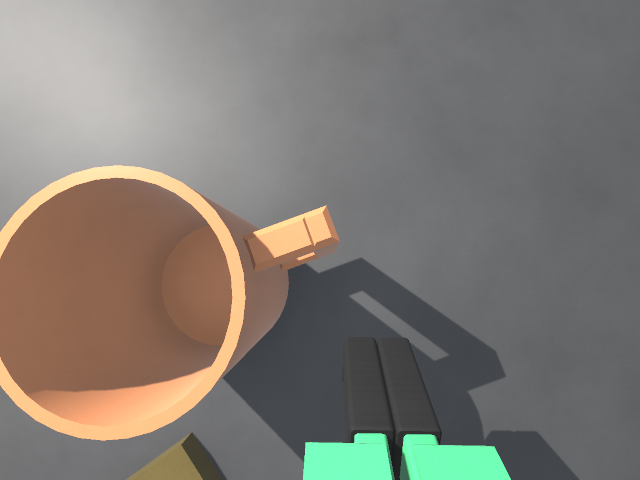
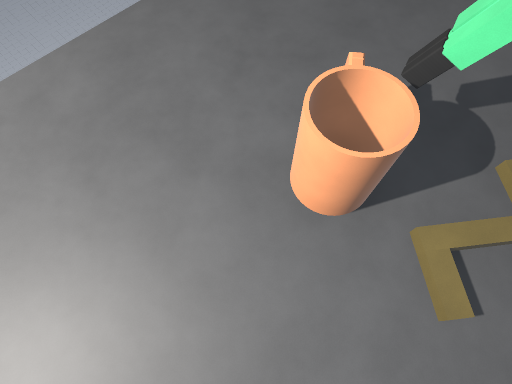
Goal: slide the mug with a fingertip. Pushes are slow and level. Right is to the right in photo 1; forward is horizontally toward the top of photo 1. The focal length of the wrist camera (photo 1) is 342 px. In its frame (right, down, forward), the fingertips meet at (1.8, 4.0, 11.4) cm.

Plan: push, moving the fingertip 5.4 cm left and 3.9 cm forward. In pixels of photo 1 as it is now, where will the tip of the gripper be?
(216, 244)

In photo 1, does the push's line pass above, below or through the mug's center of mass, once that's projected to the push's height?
Above it

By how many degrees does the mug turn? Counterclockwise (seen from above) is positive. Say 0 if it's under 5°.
21
